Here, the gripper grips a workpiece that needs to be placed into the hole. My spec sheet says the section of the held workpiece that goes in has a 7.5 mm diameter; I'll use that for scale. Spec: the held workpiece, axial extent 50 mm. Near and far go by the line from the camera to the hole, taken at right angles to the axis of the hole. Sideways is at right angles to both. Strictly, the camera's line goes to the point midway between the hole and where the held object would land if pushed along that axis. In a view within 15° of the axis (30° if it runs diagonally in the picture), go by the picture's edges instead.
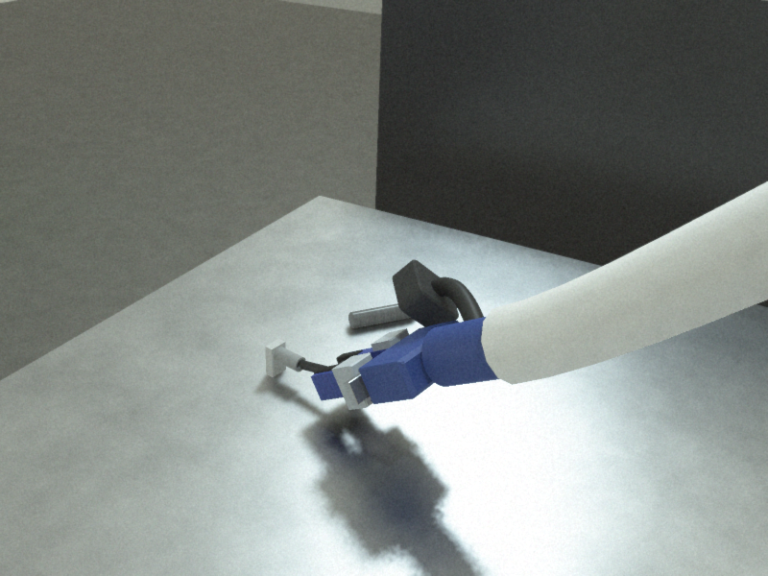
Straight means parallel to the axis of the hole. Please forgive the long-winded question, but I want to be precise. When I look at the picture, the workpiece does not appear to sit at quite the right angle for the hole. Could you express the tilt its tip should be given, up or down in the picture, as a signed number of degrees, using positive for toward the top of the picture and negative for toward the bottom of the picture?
+10°
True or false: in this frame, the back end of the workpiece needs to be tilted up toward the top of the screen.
False
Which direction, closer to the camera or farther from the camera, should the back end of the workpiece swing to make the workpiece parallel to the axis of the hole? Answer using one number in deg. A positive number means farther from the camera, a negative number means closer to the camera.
5
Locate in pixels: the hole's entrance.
(300, 364)
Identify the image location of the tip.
(303, 364)
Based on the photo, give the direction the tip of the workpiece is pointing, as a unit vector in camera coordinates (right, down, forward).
[-0.81, -0.13, 0.57]
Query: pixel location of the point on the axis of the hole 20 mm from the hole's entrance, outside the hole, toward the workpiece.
(319, 374)
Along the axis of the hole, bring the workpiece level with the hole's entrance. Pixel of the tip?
(301, 363)
